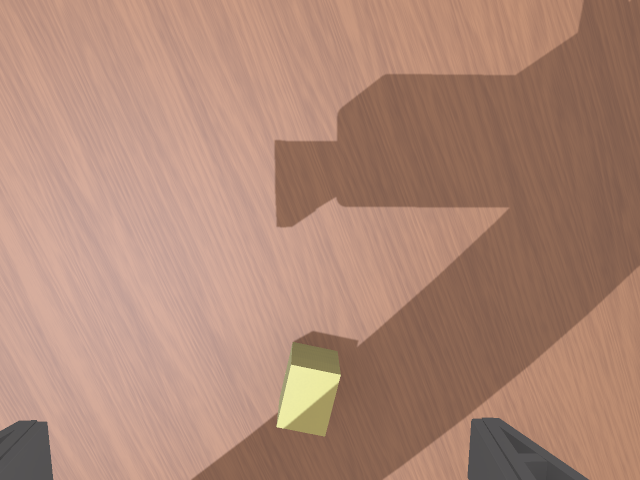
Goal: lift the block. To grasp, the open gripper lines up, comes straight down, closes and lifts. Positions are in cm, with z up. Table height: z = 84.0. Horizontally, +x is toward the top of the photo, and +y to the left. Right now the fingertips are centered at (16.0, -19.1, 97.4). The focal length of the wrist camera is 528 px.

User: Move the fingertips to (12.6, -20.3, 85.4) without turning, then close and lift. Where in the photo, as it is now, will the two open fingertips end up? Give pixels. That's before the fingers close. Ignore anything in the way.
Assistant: (211, 364) and (413, 363)

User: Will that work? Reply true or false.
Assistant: true

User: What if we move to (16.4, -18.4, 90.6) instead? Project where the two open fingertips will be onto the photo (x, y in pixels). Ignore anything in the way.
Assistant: (122, 324) and (390, 323)

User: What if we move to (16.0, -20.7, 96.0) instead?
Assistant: (143, 415) and (513, 413)
